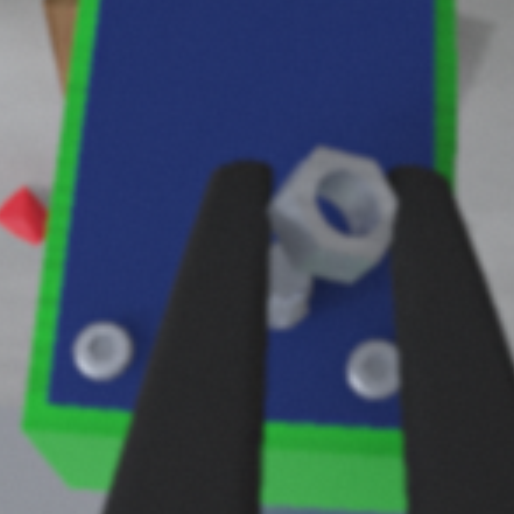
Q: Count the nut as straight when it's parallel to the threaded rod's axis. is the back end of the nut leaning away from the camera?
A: yes
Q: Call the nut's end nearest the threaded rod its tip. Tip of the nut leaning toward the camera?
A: Yes
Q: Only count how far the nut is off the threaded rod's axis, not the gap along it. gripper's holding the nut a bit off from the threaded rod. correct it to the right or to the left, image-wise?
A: to the left
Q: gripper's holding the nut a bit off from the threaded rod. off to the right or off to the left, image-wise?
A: to the right
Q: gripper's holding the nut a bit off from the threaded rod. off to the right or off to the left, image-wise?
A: to the right
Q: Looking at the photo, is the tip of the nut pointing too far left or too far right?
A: It's pointing too far left.
